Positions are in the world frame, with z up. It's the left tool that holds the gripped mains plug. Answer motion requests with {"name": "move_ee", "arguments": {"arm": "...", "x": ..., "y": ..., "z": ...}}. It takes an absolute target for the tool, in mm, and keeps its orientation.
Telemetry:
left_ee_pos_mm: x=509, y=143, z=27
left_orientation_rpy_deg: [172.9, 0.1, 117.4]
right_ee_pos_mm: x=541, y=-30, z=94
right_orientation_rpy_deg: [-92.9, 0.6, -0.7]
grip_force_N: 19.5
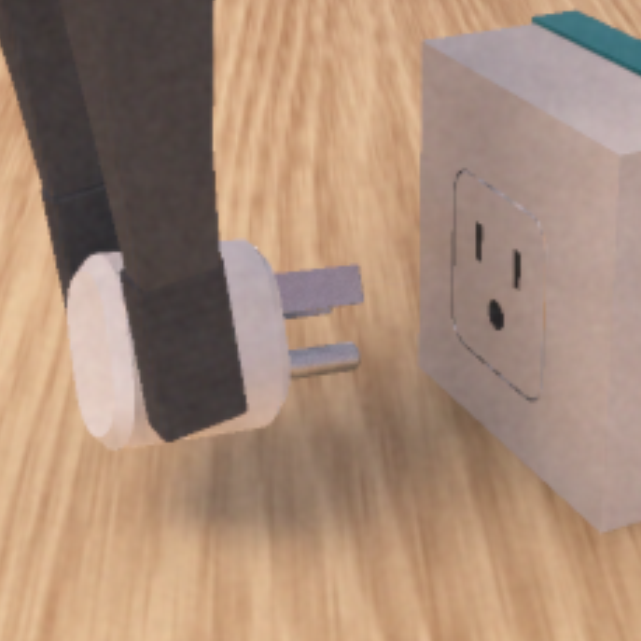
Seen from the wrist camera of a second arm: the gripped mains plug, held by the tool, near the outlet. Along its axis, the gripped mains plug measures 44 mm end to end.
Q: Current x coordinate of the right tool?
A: 541
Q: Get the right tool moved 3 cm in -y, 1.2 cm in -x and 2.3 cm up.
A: {"name": "move_ee", "arguments": {"arm": "right", "x": 529, "y": -60, "z": 117}}
